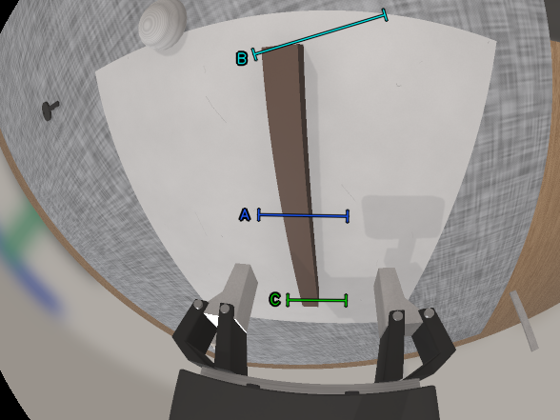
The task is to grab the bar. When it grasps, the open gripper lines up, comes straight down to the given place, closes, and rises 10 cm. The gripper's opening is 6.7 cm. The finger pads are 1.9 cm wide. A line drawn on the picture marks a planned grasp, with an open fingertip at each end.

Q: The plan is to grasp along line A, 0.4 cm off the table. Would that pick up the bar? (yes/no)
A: yes
